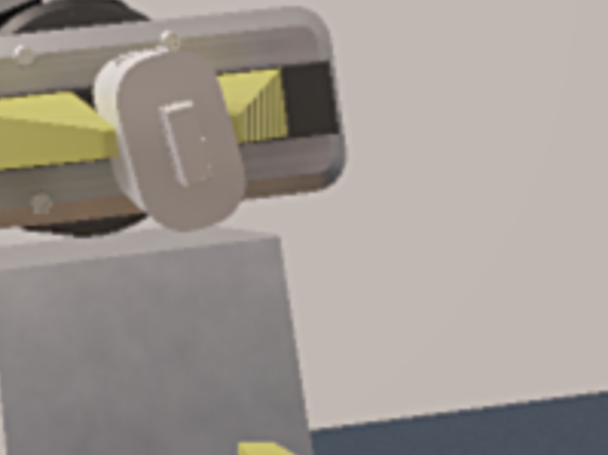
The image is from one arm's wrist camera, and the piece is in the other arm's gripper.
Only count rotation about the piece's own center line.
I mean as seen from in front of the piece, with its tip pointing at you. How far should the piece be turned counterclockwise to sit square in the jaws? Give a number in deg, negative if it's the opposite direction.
-9.1
